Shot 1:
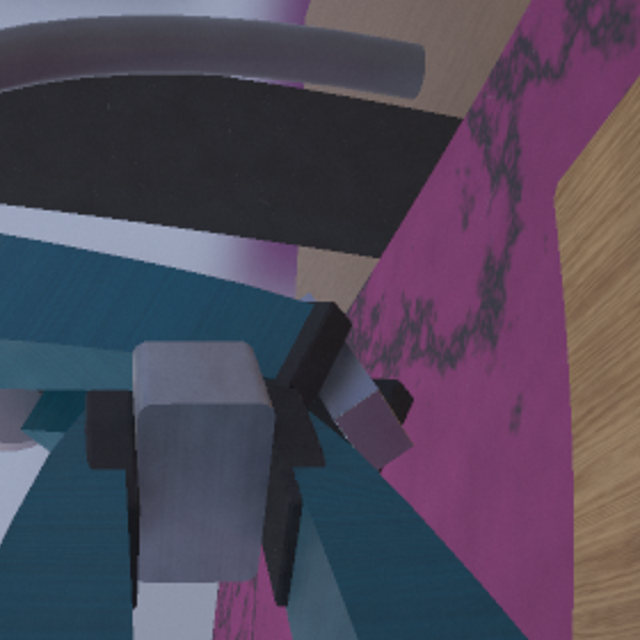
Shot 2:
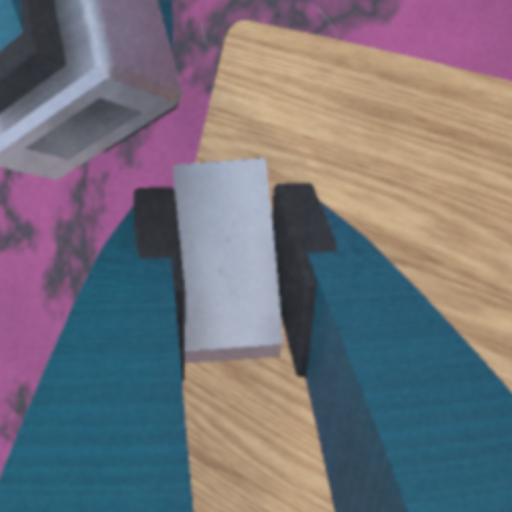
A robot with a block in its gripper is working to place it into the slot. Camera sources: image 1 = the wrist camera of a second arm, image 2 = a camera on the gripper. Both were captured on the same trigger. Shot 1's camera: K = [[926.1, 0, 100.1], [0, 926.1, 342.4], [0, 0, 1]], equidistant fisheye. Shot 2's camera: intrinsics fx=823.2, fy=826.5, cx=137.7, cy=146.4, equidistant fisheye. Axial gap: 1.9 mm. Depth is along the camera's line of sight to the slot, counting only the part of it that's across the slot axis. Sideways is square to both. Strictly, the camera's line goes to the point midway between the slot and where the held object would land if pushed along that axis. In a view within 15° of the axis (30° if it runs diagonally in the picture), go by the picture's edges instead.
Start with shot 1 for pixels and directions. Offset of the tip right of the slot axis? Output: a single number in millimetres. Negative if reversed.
30
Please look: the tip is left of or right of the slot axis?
right
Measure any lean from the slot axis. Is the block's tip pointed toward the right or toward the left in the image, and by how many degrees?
Toward the right, 6°
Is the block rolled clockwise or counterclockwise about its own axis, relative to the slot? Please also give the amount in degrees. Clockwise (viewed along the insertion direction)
clockwise, 36 deg
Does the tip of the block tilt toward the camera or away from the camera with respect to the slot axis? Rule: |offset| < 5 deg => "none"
away
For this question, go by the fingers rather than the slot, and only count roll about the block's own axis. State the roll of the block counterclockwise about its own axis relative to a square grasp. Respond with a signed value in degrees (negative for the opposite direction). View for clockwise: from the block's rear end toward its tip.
6
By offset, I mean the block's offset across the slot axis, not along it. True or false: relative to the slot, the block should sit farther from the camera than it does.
False
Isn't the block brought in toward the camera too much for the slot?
No
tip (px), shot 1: [375, 433]
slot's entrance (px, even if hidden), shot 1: [187, 430]
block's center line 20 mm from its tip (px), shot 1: [335, 371]
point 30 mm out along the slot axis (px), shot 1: [175, 352]
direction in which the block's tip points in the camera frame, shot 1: [0.16, 0.52, -0.84]
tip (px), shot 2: [219, 172]
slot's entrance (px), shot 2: [83, 130]
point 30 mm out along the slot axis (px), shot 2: [121, 312]
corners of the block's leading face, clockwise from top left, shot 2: [173, 164], [265, 157], [264, 179], [176, 186]
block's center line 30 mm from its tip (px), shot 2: [230, 329]
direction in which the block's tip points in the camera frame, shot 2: [-0.02, -0.88, 0.47]
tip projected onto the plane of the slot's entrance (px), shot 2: [217, 163]
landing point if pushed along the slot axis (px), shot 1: [378, 439]
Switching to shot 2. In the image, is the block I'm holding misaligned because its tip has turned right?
Yes
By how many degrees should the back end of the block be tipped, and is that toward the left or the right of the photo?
10°, toward the right.
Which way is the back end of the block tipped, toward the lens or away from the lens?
Toward the lens
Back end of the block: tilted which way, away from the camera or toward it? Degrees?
Toward the camera, 4°
